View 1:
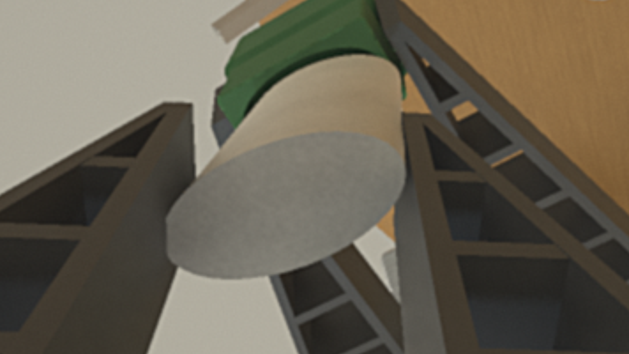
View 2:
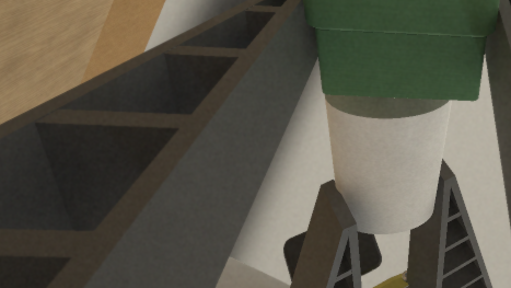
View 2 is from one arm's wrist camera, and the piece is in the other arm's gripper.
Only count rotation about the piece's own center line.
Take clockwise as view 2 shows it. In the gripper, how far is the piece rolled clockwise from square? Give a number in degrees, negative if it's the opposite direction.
25

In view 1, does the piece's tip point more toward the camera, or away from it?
Away

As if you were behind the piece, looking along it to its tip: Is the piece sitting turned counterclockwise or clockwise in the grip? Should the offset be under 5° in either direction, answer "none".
Counterclockwise

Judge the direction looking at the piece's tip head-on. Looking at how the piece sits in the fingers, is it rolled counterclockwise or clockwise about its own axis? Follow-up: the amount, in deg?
25° clockwise

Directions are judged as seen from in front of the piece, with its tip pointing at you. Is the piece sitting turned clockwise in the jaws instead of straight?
Yes
